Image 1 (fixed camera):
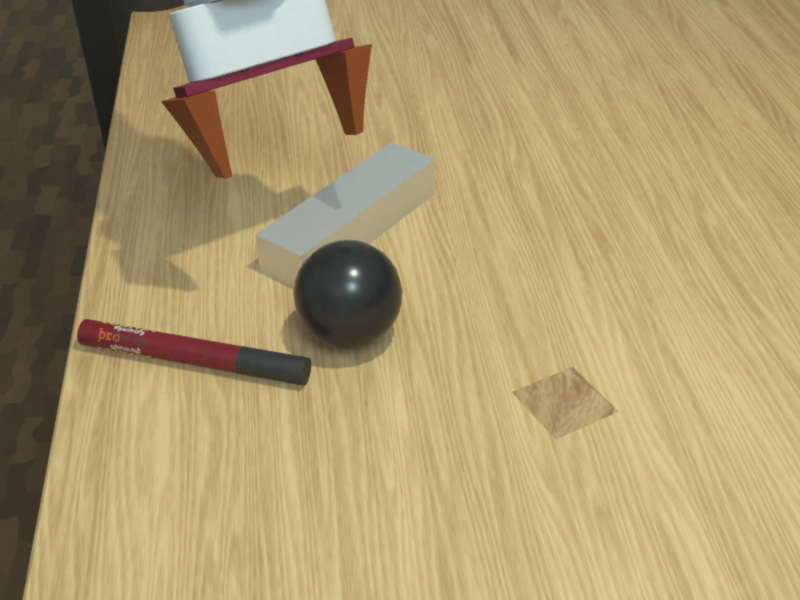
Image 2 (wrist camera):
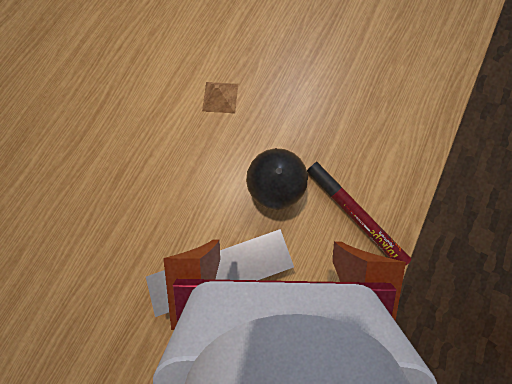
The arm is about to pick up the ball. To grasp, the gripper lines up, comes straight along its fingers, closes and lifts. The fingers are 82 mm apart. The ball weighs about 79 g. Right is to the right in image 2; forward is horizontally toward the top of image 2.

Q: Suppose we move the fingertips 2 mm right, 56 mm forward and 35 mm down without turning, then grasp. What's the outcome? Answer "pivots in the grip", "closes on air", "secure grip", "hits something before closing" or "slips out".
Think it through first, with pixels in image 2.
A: Open fingertips: [230, 185] and [319, 185]
Their height above the table: 55 mm
Way in: clear.
The fingers overlap it by 5 mm from their tips.
They meet a corner or a slope.
That's too steep for friction to hold.
Answer: slips out

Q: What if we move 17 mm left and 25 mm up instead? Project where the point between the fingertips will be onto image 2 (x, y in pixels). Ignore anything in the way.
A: [251, 252]

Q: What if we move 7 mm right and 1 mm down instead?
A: [286, 250]

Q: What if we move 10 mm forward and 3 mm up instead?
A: [276, 236]
